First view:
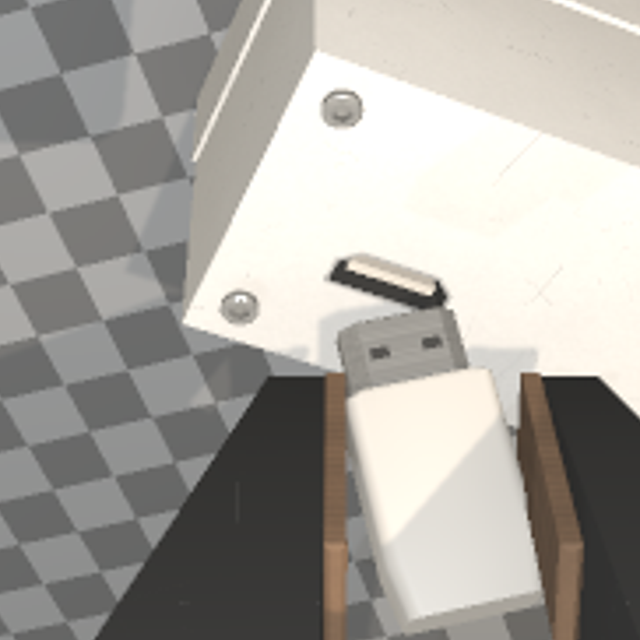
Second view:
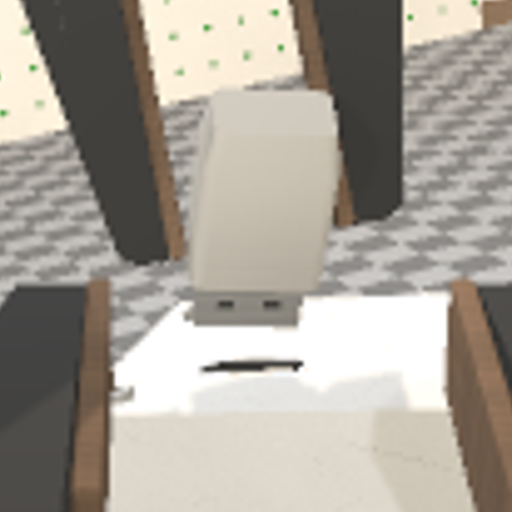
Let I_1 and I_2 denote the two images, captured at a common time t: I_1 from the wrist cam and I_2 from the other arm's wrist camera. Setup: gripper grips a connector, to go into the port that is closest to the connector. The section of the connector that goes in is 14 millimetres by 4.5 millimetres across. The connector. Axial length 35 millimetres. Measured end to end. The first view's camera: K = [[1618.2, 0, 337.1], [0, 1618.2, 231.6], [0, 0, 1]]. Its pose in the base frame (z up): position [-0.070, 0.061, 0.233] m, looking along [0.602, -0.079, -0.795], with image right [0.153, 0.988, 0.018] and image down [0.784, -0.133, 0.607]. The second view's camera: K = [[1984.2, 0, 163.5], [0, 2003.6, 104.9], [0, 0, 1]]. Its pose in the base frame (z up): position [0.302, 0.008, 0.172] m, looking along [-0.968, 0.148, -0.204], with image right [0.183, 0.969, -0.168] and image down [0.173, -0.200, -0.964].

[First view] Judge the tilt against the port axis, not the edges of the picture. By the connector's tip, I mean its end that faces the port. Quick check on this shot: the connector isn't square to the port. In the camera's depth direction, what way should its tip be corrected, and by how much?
Away from the camera, 28.7°
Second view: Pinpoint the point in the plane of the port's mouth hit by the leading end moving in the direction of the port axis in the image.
(252, 366)
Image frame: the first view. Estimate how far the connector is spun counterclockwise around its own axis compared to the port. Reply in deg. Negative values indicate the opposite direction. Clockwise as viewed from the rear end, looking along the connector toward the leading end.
23.5
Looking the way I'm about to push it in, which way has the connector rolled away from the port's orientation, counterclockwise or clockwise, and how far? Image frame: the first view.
Counterclockwise, 23.5°.
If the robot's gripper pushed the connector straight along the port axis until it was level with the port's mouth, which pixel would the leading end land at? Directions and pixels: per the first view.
(392, 282)
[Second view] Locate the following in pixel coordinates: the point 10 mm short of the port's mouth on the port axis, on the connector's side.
(240, 295)
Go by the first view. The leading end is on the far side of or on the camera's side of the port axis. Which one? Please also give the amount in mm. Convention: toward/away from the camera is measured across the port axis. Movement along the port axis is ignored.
0 mm
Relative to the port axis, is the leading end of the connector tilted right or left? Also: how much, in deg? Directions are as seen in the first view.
left, 10.3°
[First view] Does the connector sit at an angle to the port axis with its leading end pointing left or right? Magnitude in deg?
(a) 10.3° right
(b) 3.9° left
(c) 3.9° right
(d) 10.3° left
d
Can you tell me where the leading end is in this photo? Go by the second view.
(244, 316)
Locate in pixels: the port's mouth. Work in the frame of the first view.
(391, 282)
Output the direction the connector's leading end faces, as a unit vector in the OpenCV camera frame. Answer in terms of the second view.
[-0.08, 0.78, 0.62]
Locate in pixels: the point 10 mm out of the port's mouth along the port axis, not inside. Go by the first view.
(395, 337)
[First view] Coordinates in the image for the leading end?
(395, 321)
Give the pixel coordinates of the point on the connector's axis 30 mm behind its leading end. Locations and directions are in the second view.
(269, 142)
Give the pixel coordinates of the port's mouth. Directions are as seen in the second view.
(252, 366)
